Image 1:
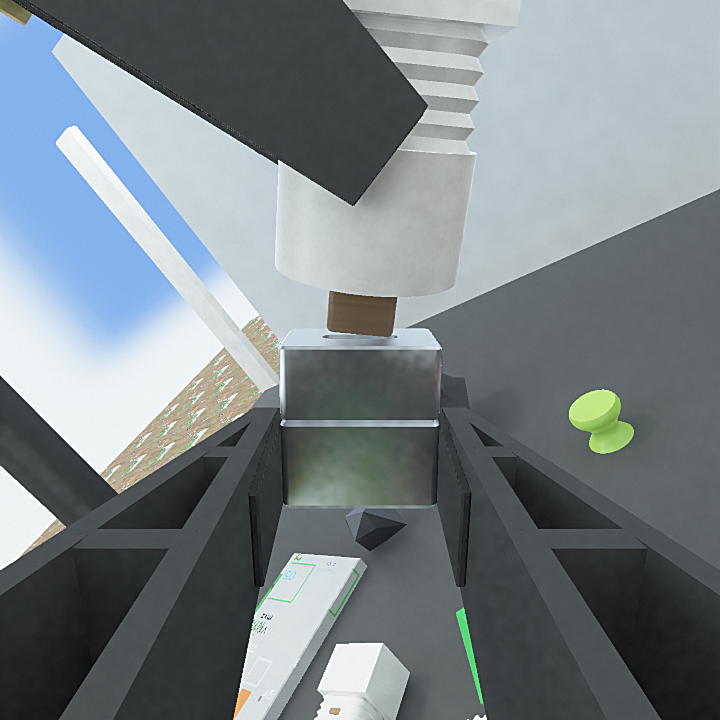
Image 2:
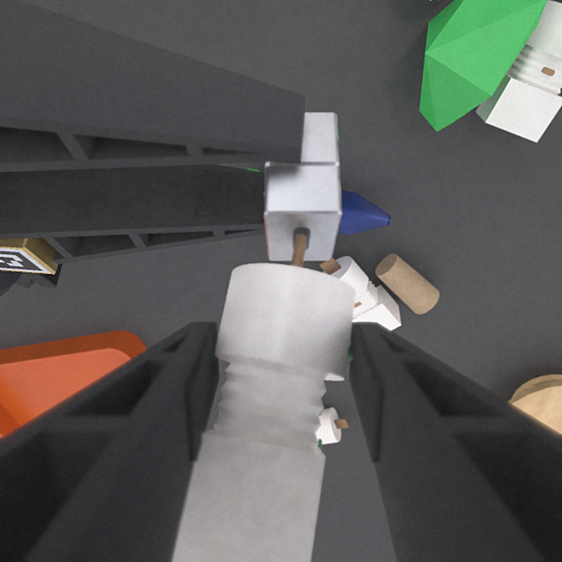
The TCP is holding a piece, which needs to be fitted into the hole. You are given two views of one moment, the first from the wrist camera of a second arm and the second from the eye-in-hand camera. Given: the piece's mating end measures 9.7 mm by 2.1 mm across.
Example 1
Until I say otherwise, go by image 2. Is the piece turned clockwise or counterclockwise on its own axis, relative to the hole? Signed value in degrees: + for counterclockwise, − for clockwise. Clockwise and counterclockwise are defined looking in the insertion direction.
0
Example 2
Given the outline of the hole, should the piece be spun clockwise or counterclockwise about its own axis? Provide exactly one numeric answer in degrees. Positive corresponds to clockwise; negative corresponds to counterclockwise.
0
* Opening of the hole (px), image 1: (360, 336)
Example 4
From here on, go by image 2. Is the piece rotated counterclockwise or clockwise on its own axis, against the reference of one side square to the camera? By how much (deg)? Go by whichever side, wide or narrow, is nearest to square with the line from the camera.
Counterclockwise, 2°
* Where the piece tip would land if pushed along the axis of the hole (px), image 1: (359, 336)
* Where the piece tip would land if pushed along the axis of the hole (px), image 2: (301, 239)
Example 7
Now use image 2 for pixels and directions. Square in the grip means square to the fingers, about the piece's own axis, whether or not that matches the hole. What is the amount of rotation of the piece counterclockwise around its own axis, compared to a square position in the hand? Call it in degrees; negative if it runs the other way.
0
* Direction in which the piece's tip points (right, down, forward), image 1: [-0.09, 0.92, 0.39]
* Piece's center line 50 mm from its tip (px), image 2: (254, 504)
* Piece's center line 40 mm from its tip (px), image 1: (391, 17)
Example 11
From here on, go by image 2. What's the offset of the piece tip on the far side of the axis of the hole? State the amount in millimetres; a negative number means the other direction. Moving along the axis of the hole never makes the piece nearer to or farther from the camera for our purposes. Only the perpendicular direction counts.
-0.1
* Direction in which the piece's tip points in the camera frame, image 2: [0.18, -0.95, 0.27]
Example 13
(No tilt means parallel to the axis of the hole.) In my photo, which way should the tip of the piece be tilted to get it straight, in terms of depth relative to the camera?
Away from the camera
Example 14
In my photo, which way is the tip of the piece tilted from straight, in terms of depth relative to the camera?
Toward the camera
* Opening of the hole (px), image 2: (301, 239)
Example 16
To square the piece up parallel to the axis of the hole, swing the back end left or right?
Right
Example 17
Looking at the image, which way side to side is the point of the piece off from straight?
Right
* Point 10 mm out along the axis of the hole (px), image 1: (360, 267)
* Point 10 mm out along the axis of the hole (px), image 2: (302, 284)
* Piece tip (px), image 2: (301, 242)
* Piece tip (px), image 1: (359, 332)
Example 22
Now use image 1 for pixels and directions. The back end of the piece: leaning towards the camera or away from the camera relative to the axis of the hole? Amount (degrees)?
Towards, 10°
